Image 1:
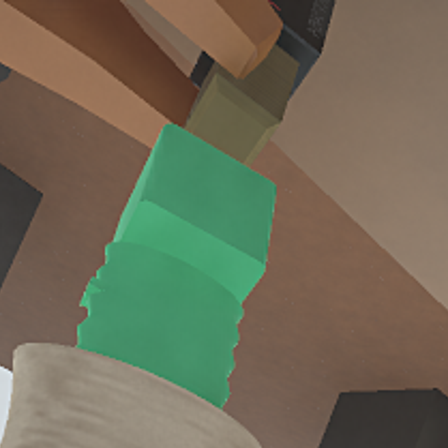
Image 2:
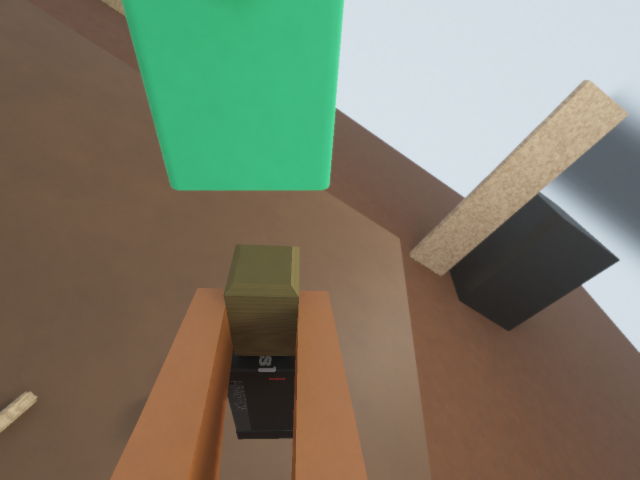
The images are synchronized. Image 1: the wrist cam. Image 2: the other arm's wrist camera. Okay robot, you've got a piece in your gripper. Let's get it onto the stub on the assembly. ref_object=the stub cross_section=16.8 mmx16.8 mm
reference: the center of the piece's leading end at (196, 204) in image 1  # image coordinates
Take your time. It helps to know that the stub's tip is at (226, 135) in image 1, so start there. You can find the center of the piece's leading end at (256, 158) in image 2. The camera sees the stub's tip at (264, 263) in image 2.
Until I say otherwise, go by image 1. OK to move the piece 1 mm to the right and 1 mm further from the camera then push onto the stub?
No. Swing the piece's tail end 4° to the left, pivoting on its leading end. Turn it 3° clockwise, as seen from its tail end. Then make that move, and push it straight on.
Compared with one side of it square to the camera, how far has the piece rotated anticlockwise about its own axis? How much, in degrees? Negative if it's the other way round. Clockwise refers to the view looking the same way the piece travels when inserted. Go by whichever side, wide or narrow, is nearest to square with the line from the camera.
-14
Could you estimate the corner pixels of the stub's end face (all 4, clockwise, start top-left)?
(217, 91), (267, 128), (234, 175), (187, 141)
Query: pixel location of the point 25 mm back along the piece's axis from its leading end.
(174, 289)
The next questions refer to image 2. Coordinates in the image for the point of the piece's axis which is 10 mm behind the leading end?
(252, 99)
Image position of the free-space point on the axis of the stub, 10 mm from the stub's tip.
(263, 231)
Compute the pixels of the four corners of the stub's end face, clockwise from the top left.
(241, 244), (292, 246), (290, 284), (233, 283)
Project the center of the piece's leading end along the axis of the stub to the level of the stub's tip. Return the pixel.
(261, 266)
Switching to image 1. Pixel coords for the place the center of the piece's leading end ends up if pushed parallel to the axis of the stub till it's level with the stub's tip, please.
(224, 130)
